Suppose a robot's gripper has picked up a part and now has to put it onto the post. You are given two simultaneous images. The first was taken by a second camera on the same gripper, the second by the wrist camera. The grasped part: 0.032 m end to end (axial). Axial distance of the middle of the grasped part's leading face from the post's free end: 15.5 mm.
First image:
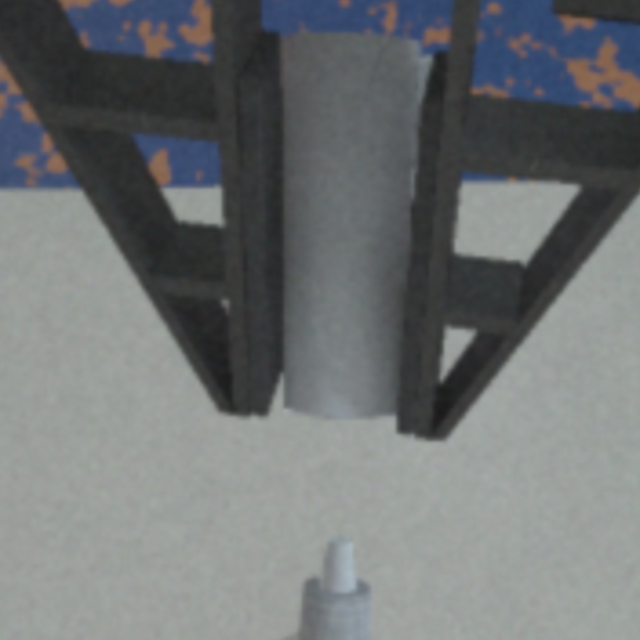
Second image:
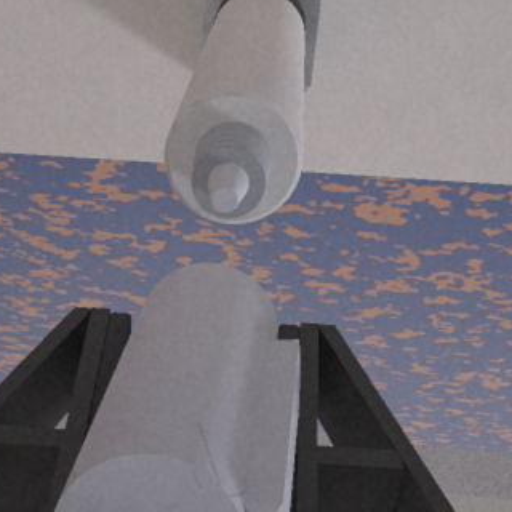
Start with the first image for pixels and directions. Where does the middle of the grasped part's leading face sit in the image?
[343, 409]
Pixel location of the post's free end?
[340, 540]
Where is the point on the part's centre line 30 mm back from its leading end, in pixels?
[351, 64]
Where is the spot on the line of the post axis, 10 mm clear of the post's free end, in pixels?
[345, 451]
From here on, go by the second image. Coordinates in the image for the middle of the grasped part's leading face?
[208, 328]
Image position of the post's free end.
[224, 200]
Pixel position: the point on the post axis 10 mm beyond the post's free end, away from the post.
[217, 237]
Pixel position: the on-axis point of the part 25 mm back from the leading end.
[164, 487]
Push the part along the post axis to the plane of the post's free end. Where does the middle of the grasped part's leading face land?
[221, 259]
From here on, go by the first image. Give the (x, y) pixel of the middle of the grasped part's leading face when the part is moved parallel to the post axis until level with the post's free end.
[335, 556]
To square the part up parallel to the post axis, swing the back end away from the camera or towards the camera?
Towards
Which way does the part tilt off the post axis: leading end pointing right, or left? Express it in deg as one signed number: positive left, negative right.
-2
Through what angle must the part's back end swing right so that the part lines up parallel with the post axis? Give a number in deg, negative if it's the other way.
2
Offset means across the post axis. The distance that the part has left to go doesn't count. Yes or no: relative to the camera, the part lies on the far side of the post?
No
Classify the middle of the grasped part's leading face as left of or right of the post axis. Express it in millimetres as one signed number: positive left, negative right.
0.5
